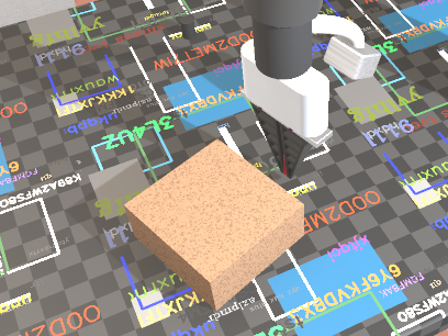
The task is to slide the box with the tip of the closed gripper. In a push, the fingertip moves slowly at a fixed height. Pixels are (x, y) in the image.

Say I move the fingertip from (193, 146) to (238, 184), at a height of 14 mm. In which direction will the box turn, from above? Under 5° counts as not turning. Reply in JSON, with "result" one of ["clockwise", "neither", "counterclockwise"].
{"result": "clockwise"}
